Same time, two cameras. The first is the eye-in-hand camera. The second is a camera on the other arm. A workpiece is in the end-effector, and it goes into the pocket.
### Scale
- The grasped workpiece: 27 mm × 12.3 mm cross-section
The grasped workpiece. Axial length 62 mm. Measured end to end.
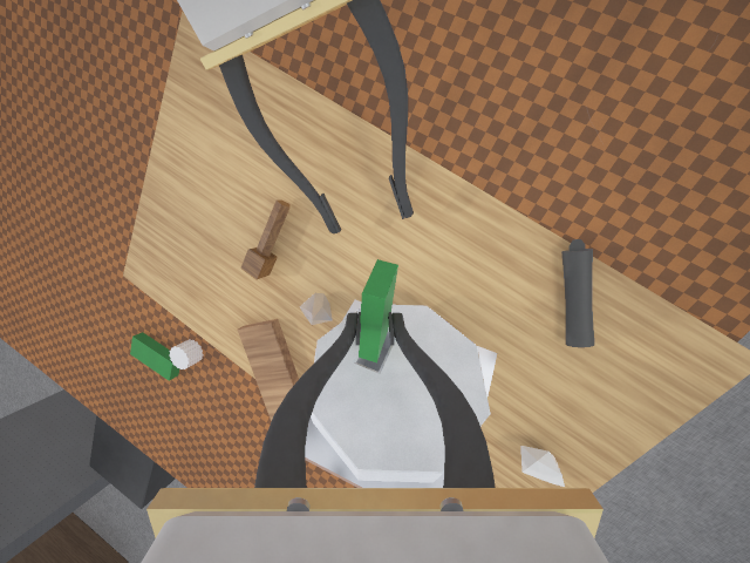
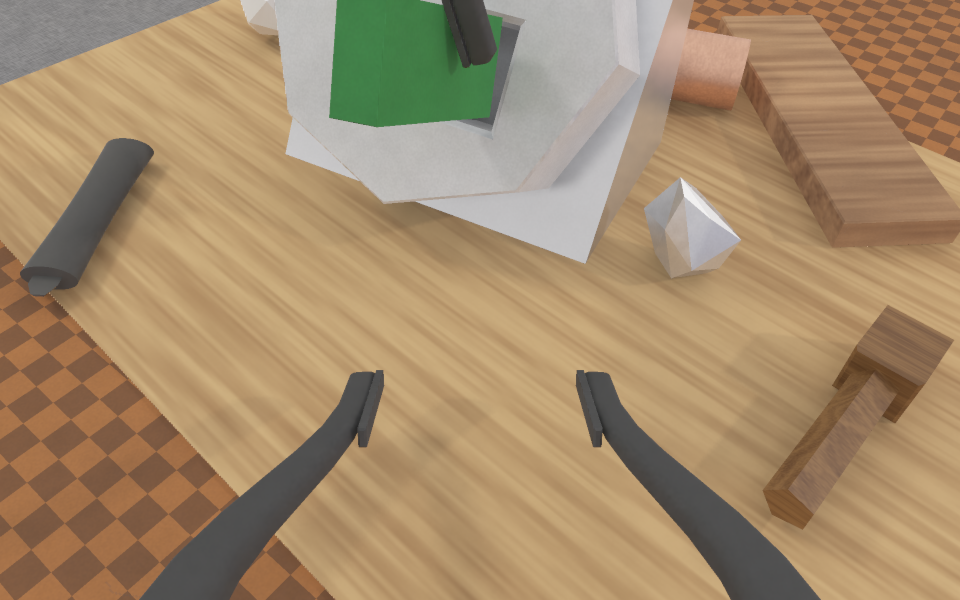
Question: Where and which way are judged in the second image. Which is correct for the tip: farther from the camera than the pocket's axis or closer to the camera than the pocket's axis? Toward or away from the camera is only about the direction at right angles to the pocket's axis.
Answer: Closer
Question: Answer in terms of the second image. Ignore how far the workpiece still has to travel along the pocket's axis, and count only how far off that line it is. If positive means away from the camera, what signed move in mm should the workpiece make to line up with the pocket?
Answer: +2 mm
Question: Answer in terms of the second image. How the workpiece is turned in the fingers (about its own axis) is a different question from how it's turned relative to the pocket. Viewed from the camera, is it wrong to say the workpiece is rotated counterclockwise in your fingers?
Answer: Yes
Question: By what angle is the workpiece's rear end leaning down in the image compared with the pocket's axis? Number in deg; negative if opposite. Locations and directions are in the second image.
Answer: 5
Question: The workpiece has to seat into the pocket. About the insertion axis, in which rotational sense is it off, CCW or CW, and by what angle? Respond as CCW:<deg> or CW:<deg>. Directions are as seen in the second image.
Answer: CCW:7
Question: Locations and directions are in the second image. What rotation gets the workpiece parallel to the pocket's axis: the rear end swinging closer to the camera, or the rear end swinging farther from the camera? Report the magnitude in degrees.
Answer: 0°
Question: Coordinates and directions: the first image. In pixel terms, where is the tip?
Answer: (374, 343)
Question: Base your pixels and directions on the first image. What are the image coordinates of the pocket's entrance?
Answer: (376, 346)
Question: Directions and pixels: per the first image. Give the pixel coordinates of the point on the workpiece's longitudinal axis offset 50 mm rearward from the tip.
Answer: (379, 292)
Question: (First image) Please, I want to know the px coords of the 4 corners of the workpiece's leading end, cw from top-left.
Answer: (371, 324), (388, 329), (377, 363), (358, 357)
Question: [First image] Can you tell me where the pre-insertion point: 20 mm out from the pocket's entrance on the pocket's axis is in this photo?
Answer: (377, 331)
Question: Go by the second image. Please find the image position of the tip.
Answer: (476, 65)
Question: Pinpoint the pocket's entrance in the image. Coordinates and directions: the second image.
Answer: (478, 72)
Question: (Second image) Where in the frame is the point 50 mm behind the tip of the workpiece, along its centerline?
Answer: (385, 59)
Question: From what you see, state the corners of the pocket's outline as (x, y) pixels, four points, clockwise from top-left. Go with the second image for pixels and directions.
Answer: (468, 11), (518, 24), (489, 131), (441, 116)
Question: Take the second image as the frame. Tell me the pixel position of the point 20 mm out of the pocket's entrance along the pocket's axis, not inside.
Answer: (450, 64)
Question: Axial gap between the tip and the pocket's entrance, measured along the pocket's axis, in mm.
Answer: 6 mm
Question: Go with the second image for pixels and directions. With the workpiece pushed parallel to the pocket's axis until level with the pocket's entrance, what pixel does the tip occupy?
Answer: (485, 67)
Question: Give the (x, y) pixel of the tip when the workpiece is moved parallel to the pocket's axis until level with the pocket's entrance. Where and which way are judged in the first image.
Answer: (373, 347)
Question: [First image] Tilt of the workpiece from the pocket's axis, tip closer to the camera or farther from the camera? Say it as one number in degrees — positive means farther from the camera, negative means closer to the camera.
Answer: -4
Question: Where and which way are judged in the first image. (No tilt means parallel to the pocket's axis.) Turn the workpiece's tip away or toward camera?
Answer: away
